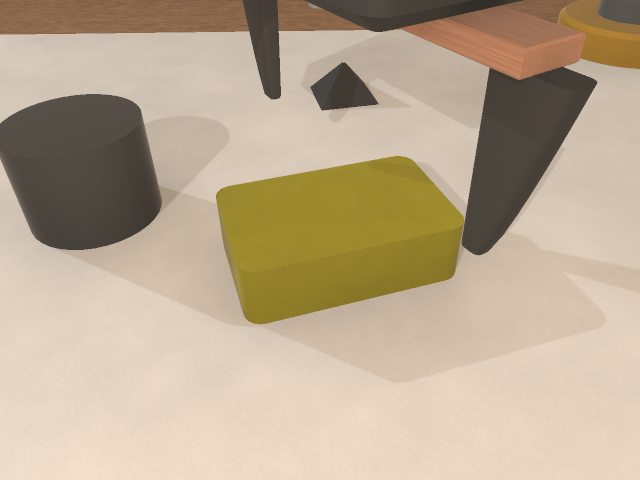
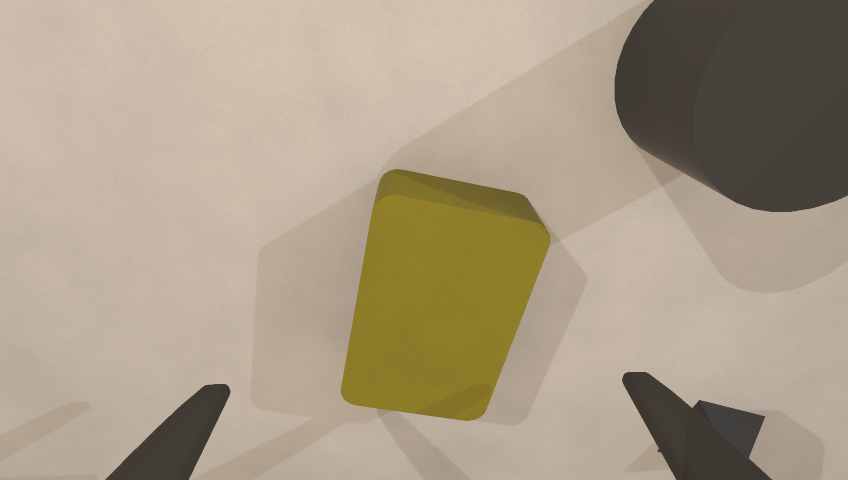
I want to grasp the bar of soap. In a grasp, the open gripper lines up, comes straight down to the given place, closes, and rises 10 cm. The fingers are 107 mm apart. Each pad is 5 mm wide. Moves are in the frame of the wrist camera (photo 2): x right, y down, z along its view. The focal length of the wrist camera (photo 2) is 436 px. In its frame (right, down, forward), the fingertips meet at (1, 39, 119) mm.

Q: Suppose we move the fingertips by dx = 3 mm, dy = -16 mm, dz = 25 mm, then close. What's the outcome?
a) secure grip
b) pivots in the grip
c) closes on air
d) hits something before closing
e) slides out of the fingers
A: a
